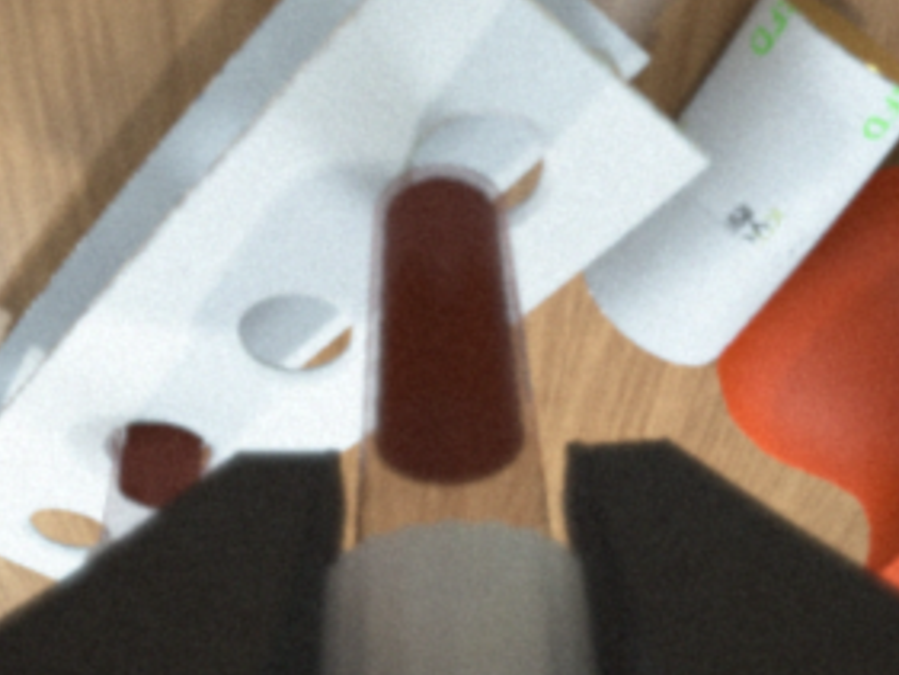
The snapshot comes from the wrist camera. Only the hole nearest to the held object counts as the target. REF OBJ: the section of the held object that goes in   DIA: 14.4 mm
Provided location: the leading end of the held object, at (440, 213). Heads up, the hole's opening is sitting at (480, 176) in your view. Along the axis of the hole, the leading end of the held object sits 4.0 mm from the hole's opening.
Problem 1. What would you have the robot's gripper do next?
Tilt the held object's tail end 4° right and 3° away from the camera, pivoting on its tip. Shift the held object 5.1 mm right and 0.9 mm toward the camera. Then guide it straight in.
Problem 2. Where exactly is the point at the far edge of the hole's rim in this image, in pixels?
(489, 226)
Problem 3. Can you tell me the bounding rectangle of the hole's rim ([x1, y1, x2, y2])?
[412, 118, 547, 228]
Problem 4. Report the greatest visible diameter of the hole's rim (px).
136 px
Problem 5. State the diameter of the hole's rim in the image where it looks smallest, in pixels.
107 px
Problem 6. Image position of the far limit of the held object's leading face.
(449, 259)
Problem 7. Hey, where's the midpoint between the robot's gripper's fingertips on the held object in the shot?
(453, 478)
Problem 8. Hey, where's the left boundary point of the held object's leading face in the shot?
(381, 222)
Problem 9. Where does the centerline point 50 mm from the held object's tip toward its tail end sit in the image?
(457, 657)
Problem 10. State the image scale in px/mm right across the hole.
9.1
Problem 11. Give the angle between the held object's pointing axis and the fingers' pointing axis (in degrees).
12°
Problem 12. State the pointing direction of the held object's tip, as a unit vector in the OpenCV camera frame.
[0.00, -0.52, 0.85]
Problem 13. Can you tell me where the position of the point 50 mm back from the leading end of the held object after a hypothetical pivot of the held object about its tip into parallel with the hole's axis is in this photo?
(510, 664)
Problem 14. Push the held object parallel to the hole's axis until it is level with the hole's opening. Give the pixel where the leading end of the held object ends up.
(436, 190)
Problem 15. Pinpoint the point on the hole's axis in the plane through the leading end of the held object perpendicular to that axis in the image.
(485, 198)
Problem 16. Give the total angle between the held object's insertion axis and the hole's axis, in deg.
5°
